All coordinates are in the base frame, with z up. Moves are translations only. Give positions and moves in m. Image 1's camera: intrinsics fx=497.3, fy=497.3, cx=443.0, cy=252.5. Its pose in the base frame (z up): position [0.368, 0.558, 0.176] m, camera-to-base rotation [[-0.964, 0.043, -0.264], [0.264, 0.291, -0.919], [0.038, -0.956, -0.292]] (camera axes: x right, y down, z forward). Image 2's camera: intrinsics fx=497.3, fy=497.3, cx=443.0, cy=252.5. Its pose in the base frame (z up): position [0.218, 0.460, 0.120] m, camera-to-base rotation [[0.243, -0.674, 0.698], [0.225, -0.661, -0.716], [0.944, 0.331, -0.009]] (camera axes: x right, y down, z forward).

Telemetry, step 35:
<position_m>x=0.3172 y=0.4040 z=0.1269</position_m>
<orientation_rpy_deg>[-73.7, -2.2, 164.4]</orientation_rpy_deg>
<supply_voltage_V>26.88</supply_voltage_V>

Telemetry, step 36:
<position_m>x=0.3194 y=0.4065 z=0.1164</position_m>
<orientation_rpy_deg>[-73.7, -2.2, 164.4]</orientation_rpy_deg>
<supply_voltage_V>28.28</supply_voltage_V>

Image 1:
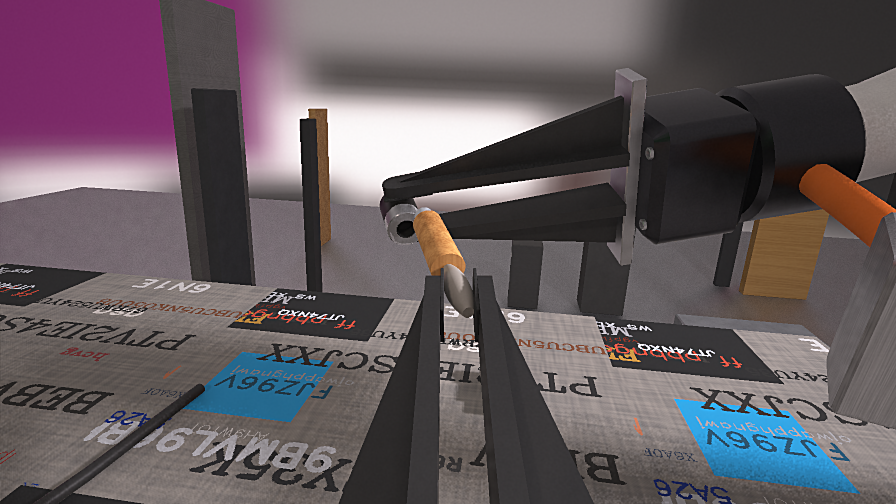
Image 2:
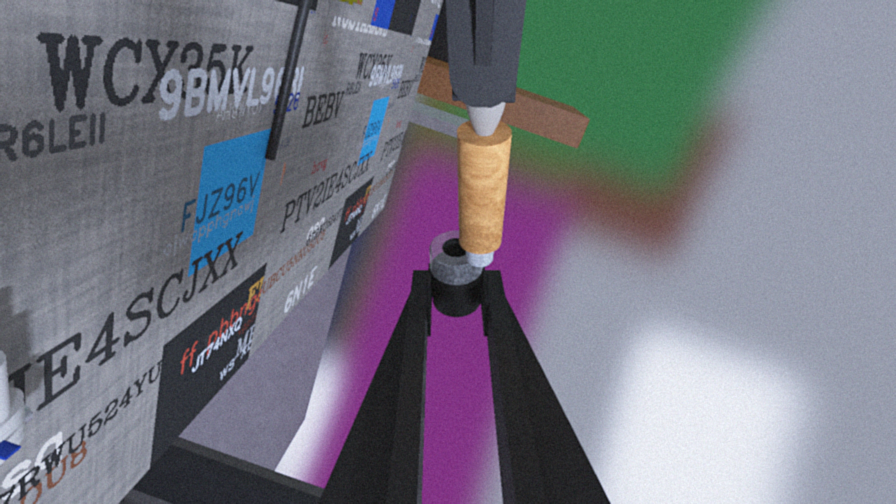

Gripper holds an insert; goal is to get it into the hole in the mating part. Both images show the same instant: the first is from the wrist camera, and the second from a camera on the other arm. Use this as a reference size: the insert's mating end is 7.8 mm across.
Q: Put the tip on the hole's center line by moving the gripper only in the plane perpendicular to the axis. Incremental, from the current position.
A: x=0.0062 y=-0.0021 z=-0.0081
